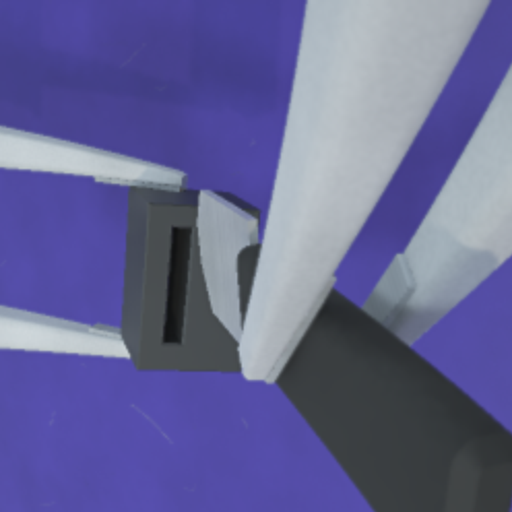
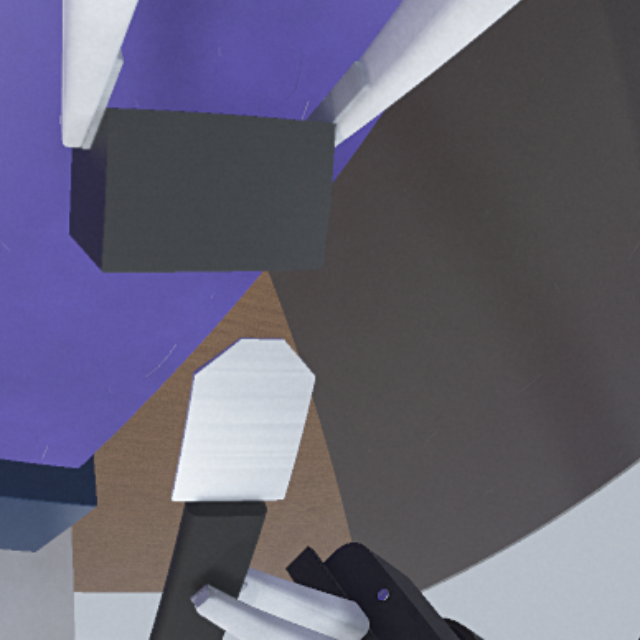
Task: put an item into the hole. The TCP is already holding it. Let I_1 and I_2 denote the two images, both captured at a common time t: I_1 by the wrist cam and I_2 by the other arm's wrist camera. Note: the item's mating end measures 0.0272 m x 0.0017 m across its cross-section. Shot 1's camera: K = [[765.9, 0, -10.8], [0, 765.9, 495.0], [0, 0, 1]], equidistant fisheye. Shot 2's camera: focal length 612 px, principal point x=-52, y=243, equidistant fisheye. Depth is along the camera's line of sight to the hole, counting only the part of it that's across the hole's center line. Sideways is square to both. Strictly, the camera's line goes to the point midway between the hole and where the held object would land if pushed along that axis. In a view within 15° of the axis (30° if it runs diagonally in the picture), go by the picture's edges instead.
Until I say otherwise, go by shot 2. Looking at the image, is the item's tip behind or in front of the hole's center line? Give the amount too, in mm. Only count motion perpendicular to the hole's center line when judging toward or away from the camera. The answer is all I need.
7.3 mm behind

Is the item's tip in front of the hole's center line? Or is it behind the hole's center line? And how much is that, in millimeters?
7.3 mm behind

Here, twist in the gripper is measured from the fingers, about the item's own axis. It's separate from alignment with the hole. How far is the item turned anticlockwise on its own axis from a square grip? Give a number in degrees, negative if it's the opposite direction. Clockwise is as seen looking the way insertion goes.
11

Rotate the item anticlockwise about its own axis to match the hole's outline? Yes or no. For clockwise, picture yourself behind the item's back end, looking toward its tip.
no
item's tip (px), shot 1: x=201, y=243
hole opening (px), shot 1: x=178, y=287
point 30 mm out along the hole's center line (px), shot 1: x=210, y=326
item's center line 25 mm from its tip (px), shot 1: x=234, y=272
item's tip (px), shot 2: x=262, y=338
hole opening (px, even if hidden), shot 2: x=205, y=259
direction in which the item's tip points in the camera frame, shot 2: [0.00, -0.97, -0.23]
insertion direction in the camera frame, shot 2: [0.00, -0.97, -0.23]
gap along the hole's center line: 16.7 mm
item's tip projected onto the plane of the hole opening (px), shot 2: x=273, y=258
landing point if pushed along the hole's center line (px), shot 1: x=183, y=227
